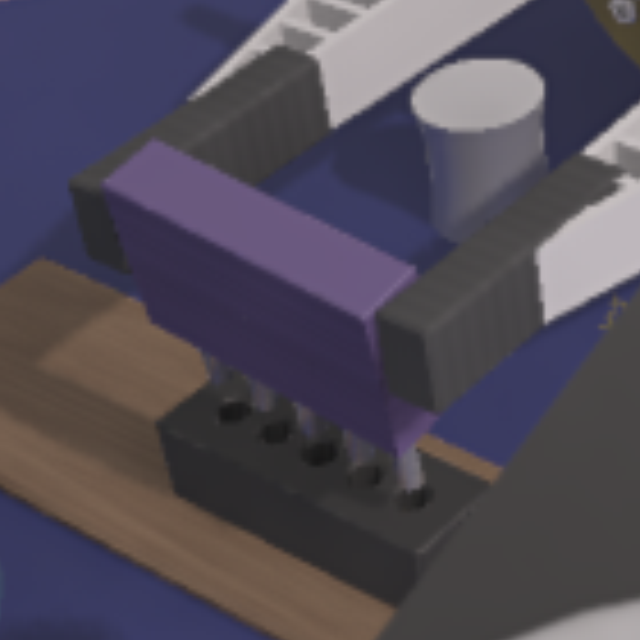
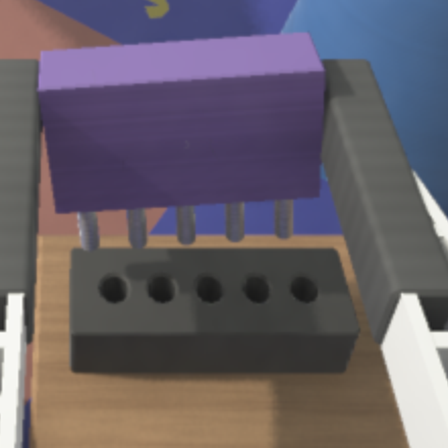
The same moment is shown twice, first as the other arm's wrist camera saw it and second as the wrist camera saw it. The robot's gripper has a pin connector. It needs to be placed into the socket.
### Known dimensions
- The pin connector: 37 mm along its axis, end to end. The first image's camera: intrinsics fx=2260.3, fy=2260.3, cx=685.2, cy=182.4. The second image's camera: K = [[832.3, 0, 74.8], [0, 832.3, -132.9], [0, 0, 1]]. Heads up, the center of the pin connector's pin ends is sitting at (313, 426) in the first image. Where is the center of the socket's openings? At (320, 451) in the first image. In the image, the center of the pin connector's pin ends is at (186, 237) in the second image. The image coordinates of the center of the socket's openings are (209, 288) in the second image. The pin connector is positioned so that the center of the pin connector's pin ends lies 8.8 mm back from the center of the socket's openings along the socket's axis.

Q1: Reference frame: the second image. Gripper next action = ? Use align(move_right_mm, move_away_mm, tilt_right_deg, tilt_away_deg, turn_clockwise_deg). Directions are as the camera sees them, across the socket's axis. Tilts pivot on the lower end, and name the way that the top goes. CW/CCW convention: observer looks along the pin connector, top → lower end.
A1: align(4.9, -2.5, 7, -7, 0)
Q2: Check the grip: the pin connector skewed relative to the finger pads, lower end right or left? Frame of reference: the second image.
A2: right
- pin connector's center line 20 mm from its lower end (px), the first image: (282, 321)
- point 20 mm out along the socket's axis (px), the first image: (295, 331)
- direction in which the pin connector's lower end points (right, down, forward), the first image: [0.07, 0.71, 0.70]
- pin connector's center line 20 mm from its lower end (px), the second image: (181, 146)
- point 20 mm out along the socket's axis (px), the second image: (221, 216)
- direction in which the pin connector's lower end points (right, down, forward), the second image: [0.09, 0.90, 0.42]
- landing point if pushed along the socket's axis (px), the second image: (182, 267)
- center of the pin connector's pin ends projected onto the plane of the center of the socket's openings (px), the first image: (324, 479)
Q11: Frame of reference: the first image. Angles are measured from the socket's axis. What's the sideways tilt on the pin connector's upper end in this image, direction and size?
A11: Left, 3°
